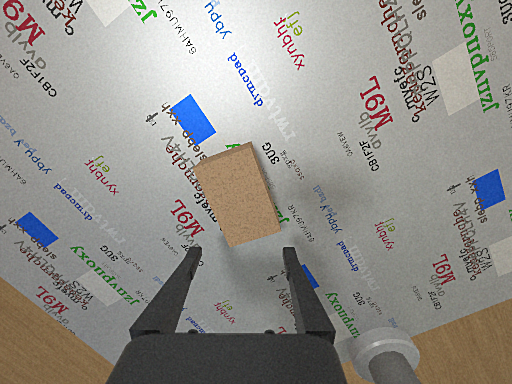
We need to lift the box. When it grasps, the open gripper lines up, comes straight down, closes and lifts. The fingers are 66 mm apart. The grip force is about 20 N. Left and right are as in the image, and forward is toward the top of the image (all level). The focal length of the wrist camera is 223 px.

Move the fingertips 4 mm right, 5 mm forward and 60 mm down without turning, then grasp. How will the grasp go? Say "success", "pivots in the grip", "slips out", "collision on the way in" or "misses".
success

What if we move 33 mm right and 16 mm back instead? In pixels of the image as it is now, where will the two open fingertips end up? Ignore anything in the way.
[242, 266] and [320, 267]

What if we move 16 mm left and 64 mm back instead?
[190, 309] and [261, 310]
